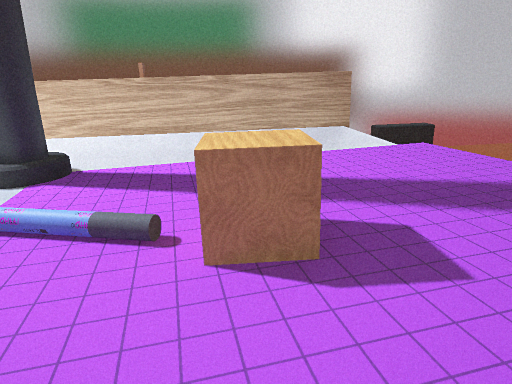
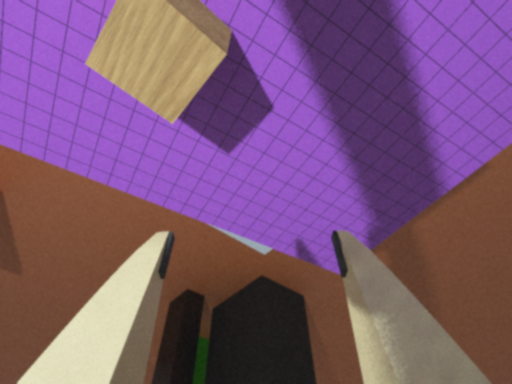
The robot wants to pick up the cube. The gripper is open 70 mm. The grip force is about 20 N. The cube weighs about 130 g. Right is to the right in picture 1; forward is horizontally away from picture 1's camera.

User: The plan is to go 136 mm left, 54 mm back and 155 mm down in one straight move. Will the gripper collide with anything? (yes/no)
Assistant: yes
